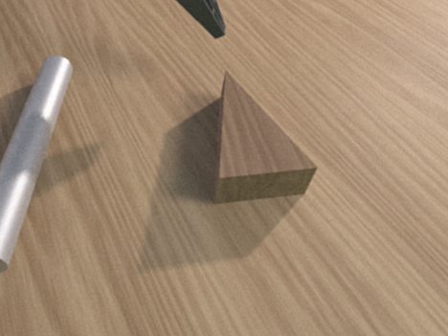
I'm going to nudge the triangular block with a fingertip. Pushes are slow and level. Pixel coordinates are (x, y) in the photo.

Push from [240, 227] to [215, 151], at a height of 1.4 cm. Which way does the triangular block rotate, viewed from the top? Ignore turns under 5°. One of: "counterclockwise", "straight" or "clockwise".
clockwise
